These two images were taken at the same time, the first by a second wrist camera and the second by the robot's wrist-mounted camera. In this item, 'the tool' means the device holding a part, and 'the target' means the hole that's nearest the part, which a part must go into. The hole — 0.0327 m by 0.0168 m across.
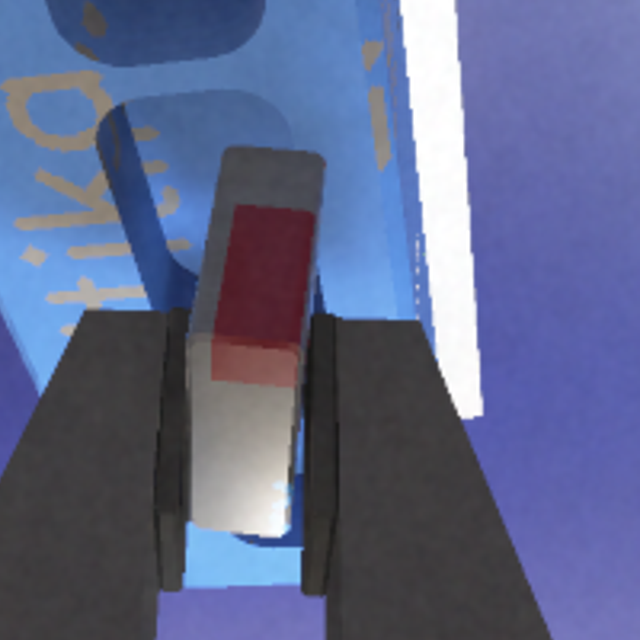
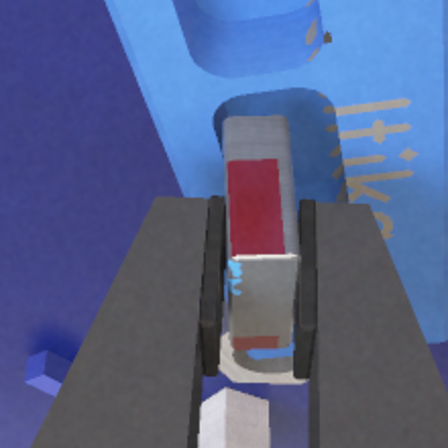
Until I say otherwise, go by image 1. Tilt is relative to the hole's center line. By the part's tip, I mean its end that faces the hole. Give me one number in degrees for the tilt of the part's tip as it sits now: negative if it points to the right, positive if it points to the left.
-3°
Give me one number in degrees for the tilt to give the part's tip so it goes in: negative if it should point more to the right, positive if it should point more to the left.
+3°
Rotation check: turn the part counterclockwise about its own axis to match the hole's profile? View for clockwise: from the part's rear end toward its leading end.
Yes
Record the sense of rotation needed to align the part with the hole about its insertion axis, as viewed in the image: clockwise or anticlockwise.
anticlockwise
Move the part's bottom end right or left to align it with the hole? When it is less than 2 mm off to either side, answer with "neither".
Left
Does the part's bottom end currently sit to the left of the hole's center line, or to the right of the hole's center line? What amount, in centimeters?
Right, 0.47 cm
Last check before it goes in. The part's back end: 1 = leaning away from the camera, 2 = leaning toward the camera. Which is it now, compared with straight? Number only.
2
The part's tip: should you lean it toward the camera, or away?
toward
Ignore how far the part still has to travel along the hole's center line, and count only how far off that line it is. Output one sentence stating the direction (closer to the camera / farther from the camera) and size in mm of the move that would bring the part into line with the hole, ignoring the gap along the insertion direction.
Move it 0.7 mm closer to the camera.
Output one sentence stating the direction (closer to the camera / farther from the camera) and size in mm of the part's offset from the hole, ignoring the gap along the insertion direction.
The part is 0.7 mm farther from the camera.
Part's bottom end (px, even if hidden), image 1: x=269, y=253
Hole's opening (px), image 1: x=218, y=237
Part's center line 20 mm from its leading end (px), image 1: x=244, y=420
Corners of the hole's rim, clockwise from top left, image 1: x=80, y=103, x=281, y=82, x=333, y=349, x=168, y=360
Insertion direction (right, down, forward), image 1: [0.07, -0.80, 0.59]
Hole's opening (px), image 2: x=286, y=171
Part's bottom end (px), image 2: x=254, y=171
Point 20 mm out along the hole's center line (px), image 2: x=289, y=286
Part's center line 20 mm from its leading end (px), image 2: x=261, y=290
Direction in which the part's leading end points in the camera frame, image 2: [-0.05, -0.86, 0.51]
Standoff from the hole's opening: 0.08 cm
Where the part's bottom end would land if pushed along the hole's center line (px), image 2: x=254, y=167
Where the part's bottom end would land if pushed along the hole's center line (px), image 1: x=269, y=247
